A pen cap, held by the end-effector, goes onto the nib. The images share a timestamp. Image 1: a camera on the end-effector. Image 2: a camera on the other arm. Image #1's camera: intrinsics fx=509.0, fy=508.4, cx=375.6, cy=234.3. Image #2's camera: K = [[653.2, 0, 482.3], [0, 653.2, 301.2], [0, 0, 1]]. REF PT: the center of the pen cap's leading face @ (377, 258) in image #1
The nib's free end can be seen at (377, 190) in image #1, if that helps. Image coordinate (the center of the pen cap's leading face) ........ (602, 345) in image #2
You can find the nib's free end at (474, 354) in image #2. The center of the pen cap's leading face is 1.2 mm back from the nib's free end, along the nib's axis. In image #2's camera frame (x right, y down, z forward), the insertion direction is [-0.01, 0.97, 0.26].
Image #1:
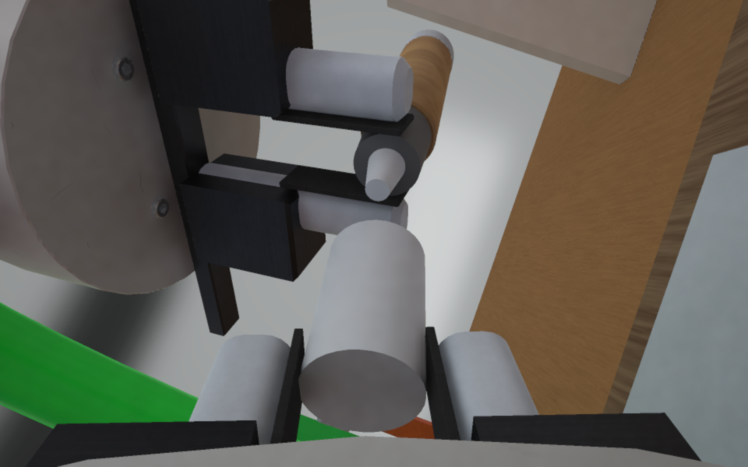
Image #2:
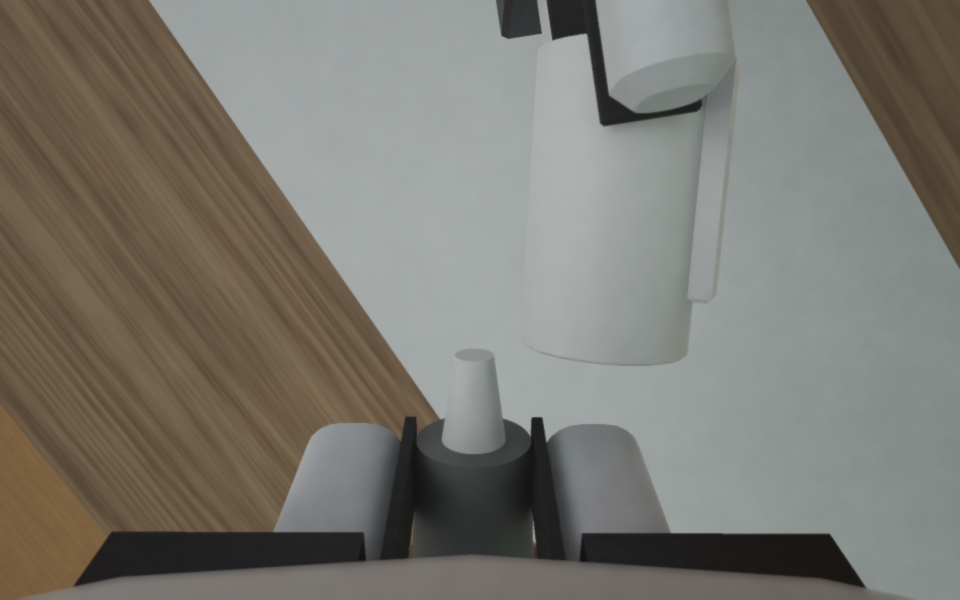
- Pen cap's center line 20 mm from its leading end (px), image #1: (369, 328)
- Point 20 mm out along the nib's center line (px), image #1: (355, 247)
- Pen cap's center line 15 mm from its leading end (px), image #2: (612, 221)
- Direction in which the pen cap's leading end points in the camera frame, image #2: [-0.05, 0.99, 0.15]
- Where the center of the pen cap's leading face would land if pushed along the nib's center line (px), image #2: (601, 355)
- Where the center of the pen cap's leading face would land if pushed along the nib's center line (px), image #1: (378, 255)
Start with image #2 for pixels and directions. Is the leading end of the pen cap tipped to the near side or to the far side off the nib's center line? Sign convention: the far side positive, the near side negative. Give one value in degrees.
-6
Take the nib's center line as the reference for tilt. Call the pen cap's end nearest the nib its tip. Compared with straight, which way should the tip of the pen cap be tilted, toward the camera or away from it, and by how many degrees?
Away from the camera, 6°
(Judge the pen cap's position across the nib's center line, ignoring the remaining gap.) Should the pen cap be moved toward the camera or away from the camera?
toward the camera
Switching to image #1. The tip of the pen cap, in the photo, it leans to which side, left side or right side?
left
